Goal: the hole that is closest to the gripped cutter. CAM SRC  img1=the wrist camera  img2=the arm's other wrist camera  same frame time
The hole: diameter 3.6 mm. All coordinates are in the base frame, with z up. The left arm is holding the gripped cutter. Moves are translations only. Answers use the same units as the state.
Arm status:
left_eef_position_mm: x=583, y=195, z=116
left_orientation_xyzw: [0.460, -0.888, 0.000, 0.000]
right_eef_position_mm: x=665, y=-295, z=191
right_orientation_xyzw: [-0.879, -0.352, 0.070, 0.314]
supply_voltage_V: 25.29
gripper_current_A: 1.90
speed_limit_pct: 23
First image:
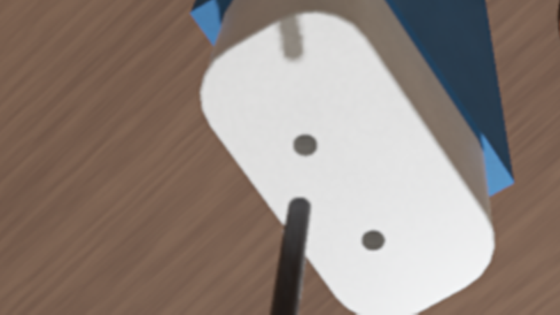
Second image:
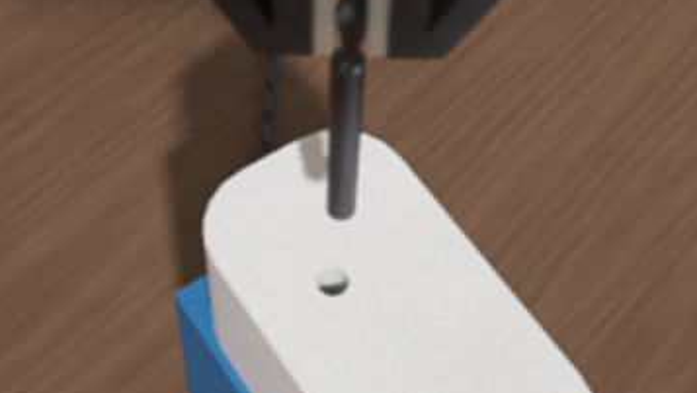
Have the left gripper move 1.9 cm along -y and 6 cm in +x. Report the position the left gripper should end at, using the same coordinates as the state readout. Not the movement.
x=643, y=176, z=116
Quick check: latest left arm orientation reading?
[0.460, -0.888, 0.000, 0.000]
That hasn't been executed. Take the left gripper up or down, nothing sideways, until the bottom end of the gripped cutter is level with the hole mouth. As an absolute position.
x=583, y=195, z=101
